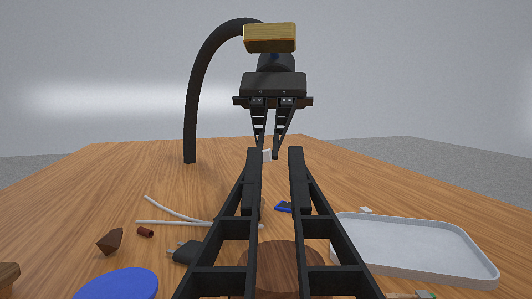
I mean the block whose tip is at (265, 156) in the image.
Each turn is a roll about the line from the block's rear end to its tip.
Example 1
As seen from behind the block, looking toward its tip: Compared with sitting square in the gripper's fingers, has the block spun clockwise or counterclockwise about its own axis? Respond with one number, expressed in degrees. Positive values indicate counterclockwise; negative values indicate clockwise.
-12

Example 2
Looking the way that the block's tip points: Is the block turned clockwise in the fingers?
Yes
